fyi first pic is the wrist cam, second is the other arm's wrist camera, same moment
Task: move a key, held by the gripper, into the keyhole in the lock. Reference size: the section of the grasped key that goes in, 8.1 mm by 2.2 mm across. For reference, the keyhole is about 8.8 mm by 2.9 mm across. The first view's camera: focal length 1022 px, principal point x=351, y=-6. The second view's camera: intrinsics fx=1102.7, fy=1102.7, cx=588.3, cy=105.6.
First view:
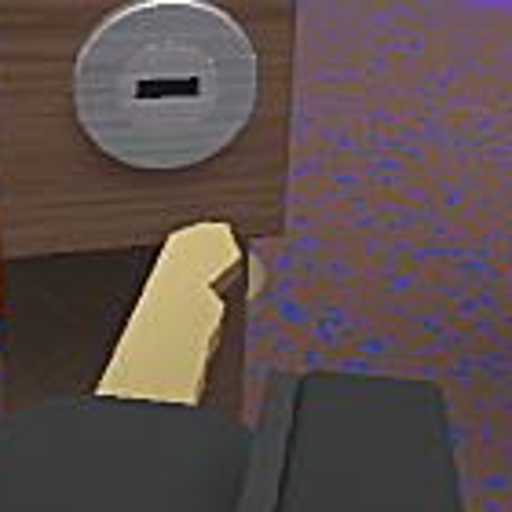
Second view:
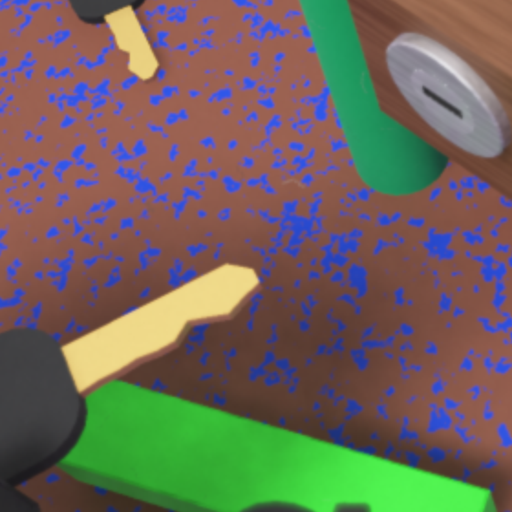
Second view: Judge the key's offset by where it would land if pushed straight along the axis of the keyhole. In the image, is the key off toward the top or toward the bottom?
Top
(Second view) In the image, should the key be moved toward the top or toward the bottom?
Bottom
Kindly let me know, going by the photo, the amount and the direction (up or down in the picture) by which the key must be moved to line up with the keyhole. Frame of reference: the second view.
Down, 1 mm
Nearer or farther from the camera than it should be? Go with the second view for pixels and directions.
nearer
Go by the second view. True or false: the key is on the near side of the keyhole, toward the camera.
True
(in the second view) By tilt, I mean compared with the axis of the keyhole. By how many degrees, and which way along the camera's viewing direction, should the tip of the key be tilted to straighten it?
9° away from the camera
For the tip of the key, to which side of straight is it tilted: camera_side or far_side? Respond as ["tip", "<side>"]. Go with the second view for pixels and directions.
["tip", "camera_side"]
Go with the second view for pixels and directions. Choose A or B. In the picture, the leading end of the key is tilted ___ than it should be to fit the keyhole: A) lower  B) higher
A
